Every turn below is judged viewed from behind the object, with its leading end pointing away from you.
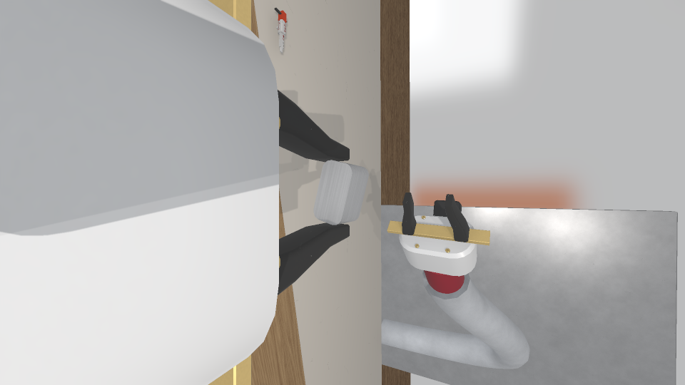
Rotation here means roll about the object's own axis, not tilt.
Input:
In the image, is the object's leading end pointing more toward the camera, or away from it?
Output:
away
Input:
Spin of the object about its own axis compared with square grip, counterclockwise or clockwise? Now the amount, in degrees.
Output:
clockwise, 15°
